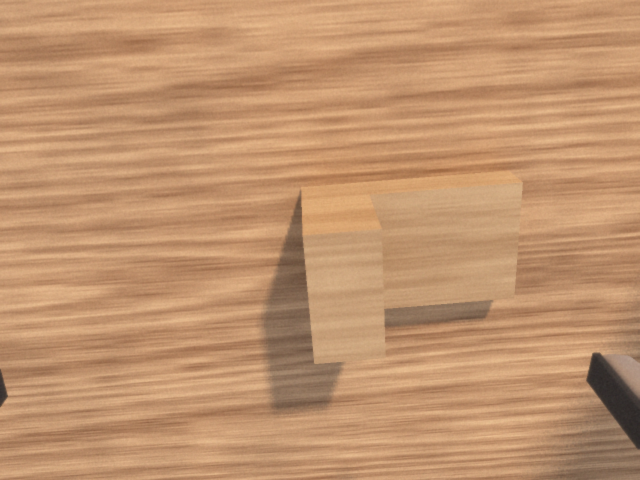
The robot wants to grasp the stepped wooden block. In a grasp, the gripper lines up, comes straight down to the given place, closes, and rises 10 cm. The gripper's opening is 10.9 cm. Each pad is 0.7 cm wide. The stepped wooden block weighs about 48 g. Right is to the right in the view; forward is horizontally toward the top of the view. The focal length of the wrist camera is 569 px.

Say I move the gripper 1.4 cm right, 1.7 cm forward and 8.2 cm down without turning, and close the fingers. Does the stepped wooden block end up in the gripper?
No.

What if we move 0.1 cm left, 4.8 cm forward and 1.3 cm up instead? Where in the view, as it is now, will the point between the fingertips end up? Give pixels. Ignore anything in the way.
(290, 137)

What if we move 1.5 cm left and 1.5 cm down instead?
(231, 330)

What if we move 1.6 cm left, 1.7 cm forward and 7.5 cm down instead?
(244, 171)

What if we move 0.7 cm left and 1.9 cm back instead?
(268, 451)

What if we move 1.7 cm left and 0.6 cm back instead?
(212, 402)

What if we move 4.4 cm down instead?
(300, 269)

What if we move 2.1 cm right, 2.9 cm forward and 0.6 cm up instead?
(433, 240)

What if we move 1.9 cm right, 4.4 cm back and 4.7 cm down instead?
(367, 396)
